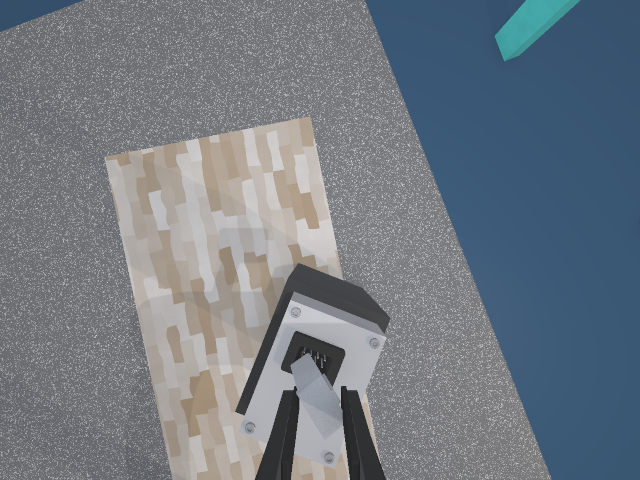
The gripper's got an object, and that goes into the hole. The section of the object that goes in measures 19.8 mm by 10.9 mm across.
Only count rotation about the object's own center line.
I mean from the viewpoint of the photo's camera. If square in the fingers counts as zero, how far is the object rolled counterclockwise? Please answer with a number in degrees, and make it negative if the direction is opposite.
31

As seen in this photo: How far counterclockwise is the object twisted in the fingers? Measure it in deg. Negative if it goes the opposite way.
31

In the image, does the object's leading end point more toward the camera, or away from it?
Away

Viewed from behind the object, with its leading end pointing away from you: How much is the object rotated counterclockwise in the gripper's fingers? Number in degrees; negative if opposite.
31

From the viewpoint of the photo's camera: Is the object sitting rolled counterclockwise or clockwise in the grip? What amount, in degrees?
Counterclockwise, 31 deg
